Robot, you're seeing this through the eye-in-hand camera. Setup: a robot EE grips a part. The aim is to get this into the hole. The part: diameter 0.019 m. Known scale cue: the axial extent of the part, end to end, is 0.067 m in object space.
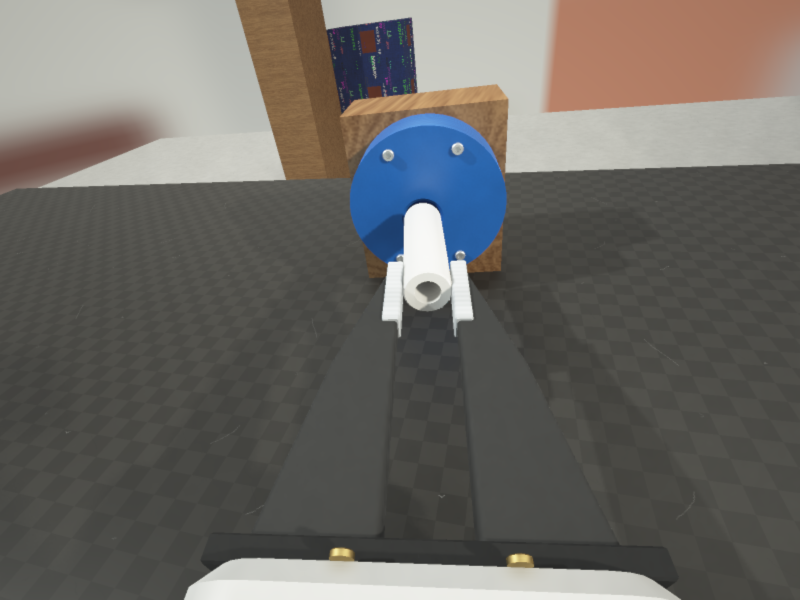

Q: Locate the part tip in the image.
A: x=422, y=220
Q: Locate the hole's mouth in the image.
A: x=422, y=218
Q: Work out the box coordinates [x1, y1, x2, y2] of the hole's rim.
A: [405, 201, 440, 234]
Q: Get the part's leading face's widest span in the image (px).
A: 37
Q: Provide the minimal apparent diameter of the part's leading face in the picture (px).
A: 34
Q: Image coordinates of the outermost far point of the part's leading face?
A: x=421, y=237
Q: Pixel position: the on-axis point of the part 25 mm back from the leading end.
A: x=424, y=242
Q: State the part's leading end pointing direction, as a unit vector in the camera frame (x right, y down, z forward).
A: [0.02, -0.58, 0.81]
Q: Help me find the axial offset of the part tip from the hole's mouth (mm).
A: 11
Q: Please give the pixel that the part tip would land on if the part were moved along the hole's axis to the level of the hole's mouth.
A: x=423, y=212
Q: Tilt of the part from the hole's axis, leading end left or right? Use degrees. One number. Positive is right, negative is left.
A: -3
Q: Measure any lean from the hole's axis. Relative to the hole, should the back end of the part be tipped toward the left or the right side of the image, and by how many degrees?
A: Toward the left side, 3 degrees
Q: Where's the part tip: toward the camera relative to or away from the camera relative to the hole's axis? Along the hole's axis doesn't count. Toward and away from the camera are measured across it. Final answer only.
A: toward
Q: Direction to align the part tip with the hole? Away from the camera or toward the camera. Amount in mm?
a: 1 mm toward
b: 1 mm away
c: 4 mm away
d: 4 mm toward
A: c
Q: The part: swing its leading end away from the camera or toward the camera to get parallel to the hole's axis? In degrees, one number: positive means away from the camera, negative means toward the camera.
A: -1
